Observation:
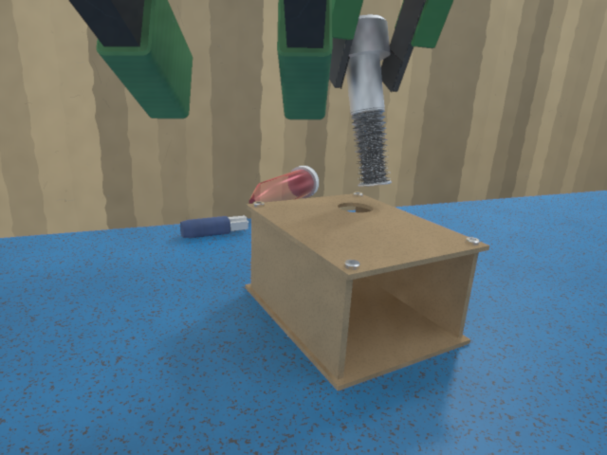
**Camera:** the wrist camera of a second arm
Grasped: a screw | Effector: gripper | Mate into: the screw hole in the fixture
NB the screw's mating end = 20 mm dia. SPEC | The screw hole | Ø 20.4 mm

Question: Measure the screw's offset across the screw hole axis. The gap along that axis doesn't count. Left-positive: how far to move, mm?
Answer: 9.9 mm
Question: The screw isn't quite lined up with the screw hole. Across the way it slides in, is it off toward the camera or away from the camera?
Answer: away
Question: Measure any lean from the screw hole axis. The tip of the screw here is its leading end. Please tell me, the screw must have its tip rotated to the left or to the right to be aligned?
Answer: To the left.
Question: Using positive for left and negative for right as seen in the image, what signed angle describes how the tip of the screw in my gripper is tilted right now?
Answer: -11.4°
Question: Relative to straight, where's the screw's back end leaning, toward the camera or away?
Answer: It's leaning away from the camera.
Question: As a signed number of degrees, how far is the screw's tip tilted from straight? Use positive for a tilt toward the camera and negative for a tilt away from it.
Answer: +10.0°
